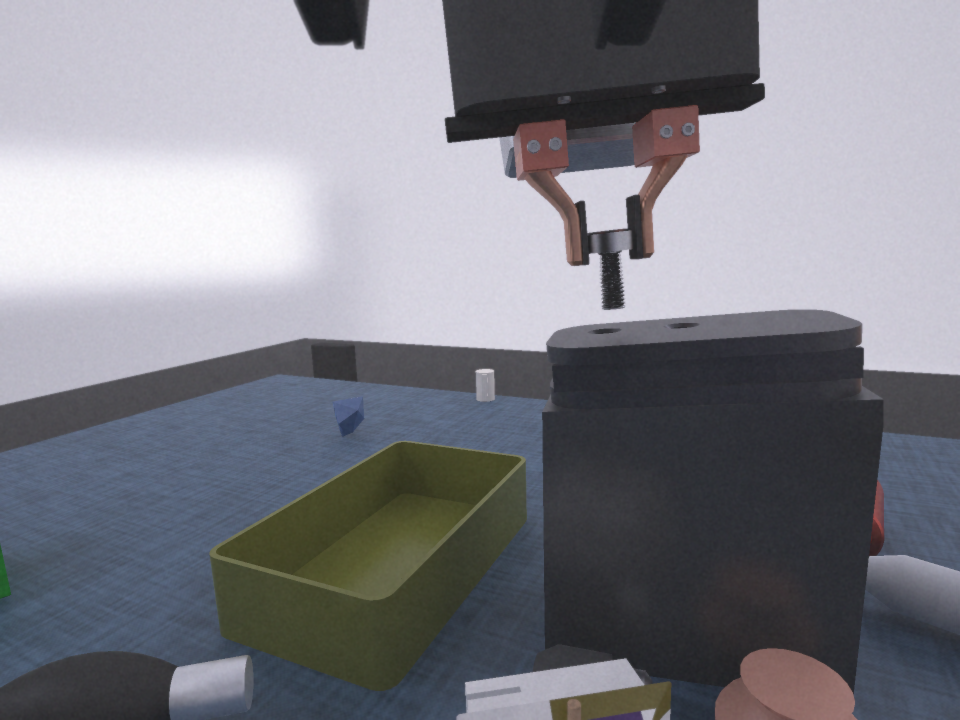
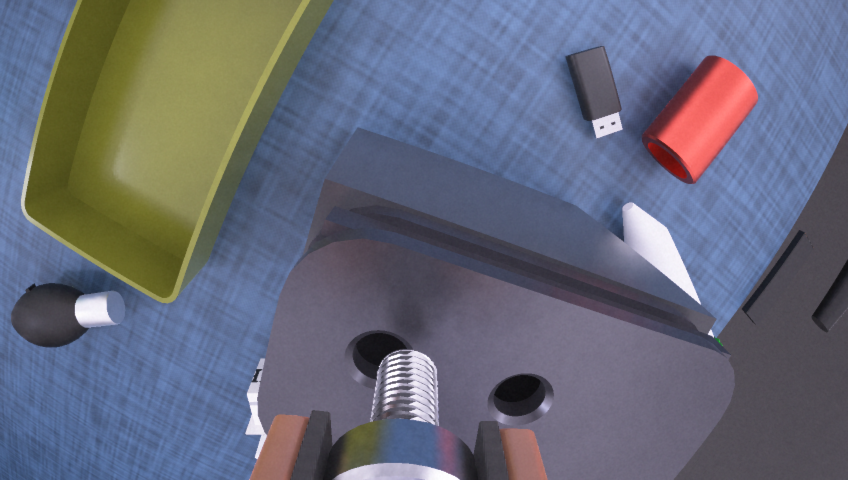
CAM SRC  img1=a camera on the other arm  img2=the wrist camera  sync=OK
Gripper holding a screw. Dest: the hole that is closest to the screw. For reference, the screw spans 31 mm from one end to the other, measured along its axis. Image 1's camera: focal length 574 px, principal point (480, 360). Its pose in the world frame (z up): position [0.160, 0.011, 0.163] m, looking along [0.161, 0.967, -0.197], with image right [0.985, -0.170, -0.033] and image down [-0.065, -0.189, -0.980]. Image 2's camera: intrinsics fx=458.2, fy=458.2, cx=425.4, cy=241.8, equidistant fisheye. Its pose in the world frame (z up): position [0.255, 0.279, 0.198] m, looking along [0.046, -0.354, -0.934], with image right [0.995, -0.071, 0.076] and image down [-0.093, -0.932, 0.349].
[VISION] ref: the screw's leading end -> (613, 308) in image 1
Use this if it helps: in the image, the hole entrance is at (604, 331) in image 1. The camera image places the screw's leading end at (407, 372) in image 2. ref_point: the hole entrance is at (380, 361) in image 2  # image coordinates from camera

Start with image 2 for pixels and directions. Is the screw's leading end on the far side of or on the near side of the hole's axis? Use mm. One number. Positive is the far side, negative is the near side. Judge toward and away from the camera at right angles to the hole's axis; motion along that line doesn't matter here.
-4.2
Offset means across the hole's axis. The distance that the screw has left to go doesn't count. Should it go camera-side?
No.
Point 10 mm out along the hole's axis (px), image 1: (603, 306)
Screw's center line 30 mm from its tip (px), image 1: (608, 233)
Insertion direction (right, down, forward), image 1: [0.11, 0.98, 0.18]
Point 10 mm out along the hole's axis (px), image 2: (375, 393)
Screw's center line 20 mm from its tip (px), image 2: (402, 456)
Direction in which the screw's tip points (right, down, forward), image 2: [0.00, -0.32, 0.95]
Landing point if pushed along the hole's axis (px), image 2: (408, 346)
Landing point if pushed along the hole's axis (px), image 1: (615, 328)
